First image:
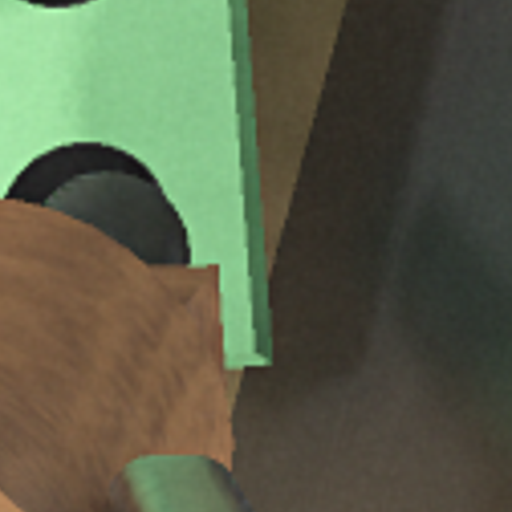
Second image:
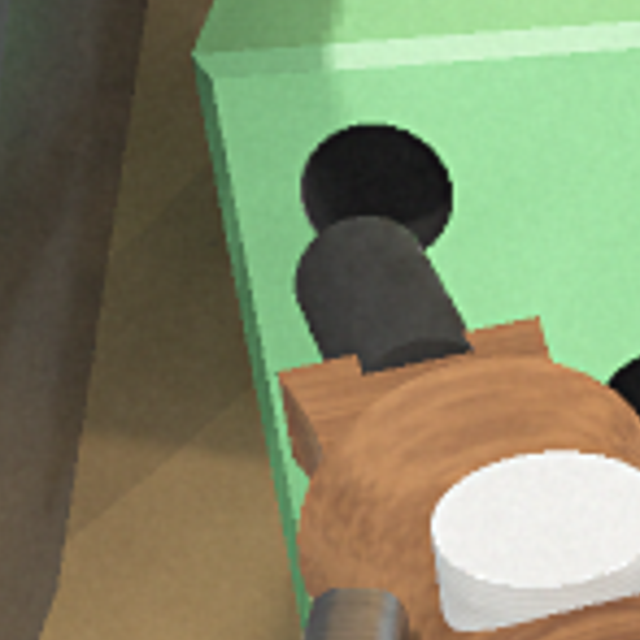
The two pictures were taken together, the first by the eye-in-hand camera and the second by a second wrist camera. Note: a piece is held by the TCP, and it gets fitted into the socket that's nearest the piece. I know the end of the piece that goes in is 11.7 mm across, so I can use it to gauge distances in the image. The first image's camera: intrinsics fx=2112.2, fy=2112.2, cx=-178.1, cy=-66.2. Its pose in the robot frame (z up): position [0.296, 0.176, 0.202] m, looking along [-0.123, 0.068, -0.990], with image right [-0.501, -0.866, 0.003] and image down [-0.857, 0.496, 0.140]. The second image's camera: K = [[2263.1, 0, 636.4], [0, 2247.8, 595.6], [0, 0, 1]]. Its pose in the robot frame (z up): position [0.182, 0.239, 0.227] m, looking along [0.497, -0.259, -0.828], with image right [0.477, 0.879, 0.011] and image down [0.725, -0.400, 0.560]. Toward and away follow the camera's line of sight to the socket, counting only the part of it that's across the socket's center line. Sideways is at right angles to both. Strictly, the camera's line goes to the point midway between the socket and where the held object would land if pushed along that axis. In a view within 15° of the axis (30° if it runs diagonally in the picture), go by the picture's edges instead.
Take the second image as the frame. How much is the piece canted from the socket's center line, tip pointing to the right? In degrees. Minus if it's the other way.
-17

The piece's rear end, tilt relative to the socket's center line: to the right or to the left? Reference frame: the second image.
Right

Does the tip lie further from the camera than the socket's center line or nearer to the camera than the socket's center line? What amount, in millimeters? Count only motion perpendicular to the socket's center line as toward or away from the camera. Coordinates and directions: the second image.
2.0 mm further

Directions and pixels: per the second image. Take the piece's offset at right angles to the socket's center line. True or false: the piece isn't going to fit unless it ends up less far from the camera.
True

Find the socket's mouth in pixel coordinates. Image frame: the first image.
(84, 225)

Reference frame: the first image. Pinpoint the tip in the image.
(111, 247)

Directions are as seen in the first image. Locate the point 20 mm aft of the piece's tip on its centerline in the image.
(59, 326)

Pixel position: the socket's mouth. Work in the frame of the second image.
(376, 194)

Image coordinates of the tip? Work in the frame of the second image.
(360, 276)

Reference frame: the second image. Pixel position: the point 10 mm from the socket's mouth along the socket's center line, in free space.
(366, 242)

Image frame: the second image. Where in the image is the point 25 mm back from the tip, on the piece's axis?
(432, 419)

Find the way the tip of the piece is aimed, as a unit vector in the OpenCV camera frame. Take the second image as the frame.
[-0.31, -0.55, 0.77]

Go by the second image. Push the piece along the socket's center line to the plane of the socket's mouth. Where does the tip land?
(373, 214)

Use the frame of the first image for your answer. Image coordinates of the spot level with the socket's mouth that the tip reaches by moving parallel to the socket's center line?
(90, 202)

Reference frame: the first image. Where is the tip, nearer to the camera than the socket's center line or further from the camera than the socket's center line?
Nearer
